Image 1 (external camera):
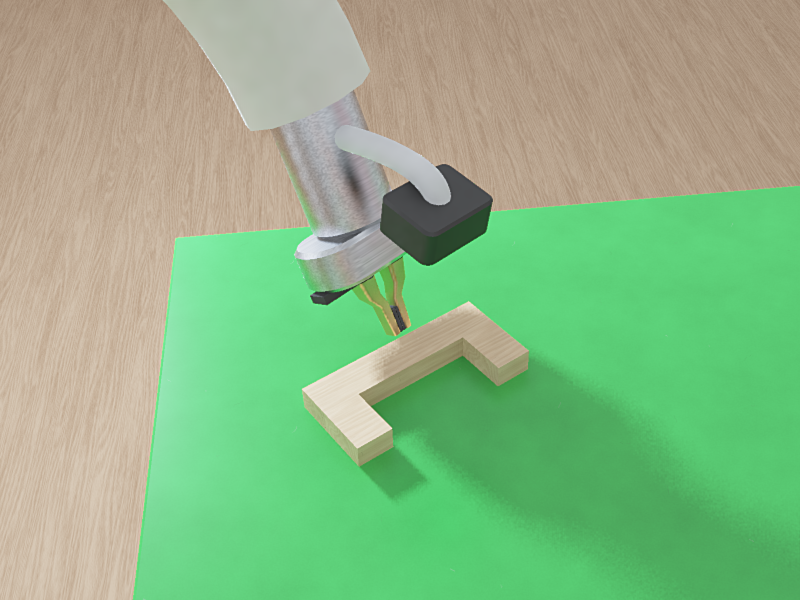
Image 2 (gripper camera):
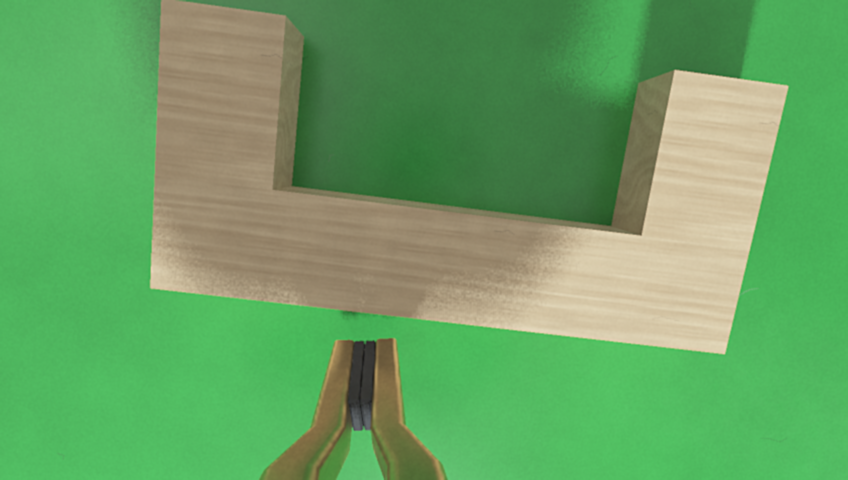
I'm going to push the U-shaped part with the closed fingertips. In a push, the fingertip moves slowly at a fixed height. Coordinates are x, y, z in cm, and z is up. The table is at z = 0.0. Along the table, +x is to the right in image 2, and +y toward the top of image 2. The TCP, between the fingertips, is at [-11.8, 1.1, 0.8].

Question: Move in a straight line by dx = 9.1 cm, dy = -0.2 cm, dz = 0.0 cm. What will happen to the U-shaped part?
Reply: It slides along with almost no turn.
